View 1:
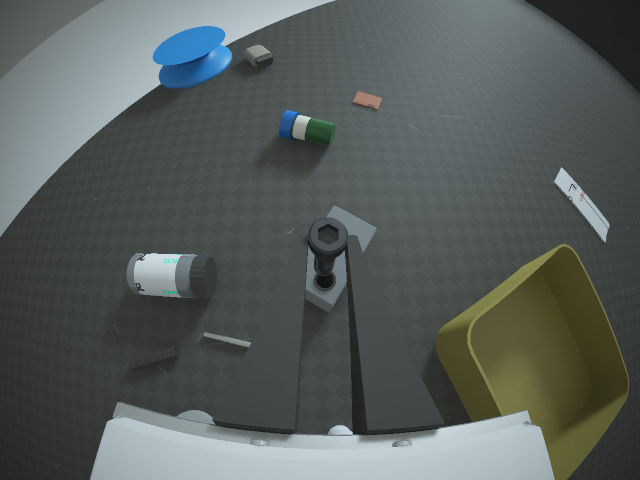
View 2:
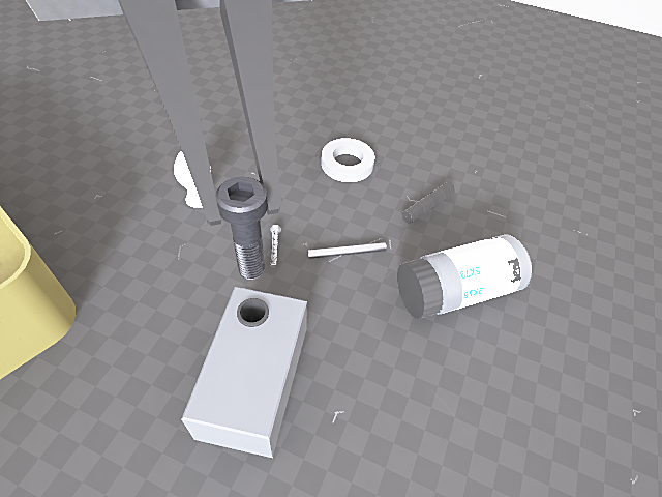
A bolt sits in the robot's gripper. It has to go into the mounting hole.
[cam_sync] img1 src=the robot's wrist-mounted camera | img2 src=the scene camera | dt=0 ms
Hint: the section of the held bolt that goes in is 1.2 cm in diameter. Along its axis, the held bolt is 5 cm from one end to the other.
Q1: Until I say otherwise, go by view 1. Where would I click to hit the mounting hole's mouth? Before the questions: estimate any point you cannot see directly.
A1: (325, 279)

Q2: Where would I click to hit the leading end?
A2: (323, 267)

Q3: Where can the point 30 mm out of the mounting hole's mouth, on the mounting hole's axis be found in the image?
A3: (327, 267)

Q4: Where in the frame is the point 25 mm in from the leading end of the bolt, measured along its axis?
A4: (325, 253)

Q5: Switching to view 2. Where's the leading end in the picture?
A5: (251, 269)

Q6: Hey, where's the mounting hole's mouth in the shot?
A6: (252, 311)

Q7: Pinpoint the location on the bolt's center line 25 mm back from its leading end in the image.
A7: (247, 234)

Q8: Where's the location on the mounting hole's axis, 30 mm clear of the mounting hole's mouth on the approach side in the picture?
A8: (247, 278)

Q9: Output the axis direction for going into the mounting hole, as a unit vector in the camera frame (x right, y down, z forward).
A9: [-0.06, 0.61, 0.79]

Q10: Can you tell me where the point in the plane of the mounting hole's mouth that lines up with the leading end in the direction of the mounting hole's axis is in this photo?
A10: (257, 308)

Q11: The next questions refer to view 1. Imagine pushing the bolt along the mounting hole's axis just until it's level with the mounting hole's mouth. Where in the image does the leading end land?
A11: (321, 281)

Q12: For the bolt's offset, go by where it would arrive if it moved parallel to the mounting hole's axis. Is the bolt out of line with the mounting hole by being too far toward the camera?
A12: Yes

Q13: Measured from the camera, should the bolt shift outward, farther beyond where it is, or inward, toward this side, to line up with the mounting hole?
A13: Outward

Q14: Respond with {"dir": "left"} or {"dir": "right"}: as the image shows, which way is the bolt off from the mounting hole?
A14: {"dir": "left"}

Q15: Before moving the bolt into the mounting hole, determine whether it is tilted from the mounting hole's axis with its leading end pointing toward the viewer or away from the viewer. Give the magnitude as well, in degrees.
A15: 0 degrees
